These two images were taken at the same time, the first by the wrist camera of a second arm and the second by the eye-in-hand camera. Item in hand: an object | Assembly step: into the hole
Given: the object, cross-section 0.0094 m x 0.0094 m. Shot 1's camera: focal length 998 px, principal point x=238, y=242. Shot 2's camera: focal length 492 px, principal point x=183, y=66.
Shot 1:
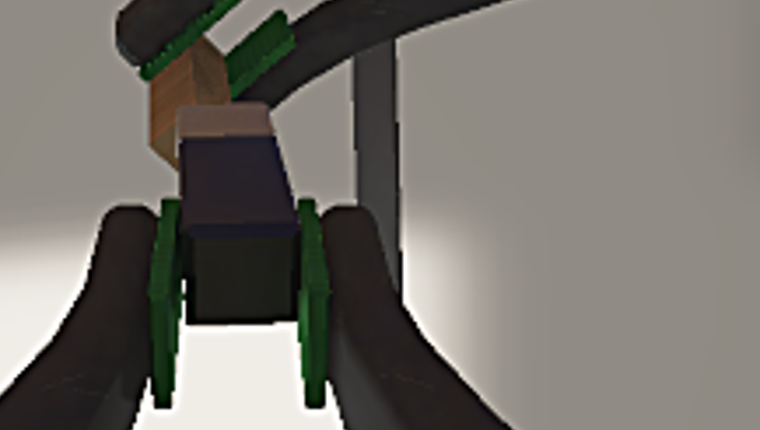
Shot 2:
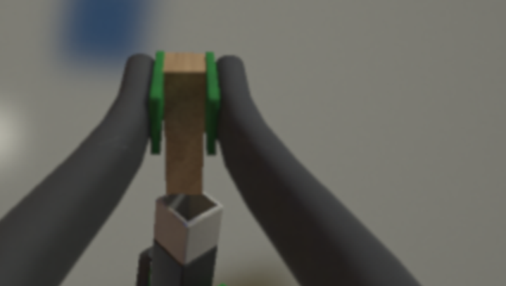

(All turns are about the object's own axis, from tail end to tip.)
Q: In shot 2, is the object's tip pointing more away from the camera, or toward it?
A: Away
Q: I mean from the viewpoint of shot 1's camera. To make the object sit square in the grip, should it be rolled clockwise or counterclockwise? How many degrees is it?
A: 0°
